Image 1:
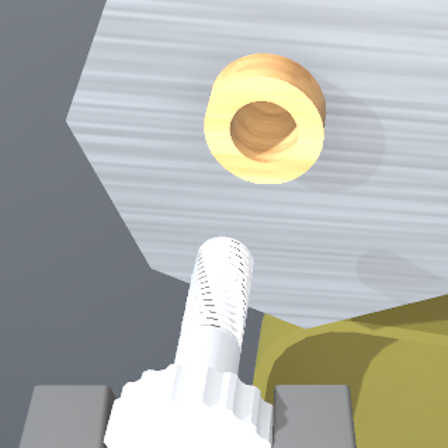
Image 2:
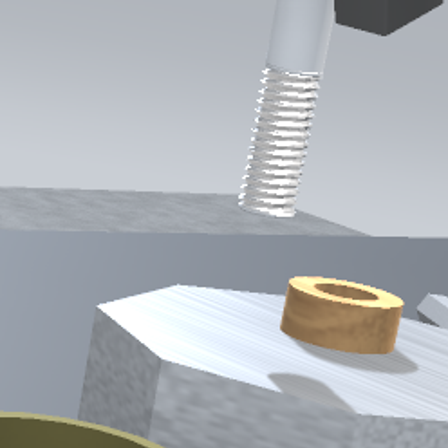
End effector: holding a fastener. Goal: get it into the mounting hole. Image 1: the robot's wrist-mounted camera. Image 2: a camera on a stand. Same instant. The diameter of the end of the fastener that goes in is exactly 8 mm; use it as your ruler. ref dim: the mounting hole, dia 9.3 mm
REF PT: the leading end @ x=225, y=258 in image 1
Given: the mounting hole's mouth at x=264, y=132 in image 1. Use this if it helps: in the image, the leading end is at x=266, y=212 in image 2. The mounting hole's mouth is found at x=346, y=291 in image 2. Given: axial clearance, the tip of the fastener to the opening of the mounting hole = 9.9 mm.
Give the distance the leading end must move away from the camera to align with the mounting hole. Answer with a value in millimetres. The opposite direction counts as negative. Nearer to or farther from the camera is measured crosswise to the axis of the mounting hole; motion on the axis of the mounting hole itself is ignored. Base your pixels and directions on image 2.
8

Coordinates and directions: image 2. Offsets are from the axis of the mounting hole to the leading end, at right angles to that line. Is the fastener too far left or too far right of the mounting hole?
left

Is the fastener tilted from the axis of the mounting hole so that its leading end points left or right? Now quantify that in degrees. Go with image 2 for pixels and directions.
0 degrees

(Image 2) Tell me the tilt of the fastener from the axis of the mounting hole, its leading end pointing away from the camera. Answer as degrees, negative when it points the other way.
0
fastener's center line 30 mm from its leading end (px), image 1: x=198, y=410
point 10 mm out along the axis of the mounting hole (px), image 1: x=257, y=171
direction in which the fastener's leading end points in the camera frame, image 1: [-0.01, -0.70, 0.72]
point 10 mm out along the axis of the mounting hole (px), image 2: x=360, y=220
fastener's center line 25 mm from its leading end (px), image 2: x=302, y=23
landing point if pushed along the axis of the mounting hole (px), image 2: x=252, y=284
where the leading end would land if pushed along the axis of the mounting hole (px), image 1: x=232, y=218
